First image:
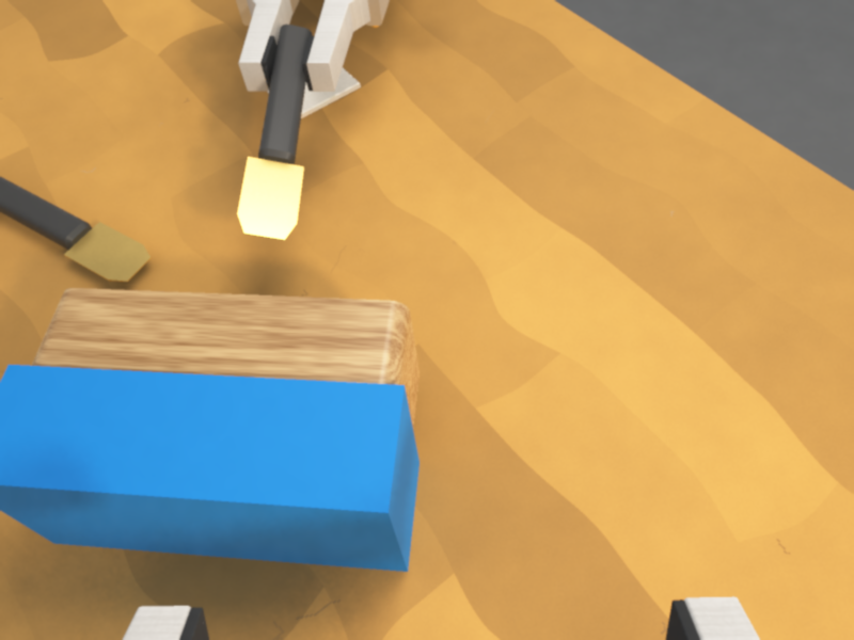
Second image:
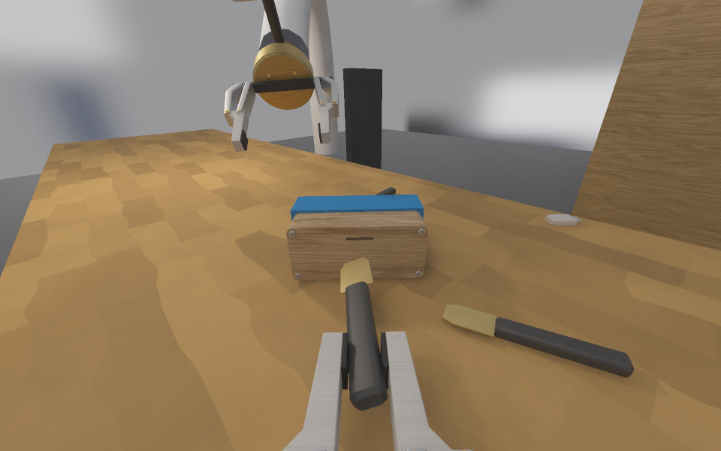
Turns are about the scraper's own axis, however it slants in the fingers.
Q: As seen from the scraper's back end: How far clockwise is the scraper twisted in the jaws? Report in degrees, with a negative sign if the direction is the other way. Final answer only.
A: -19
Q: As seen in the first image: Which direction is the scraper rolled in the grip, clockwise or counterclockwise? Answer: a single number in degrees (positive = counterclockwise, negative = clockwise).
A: -19
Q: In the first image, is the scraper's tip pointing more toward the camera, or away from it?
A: Toward
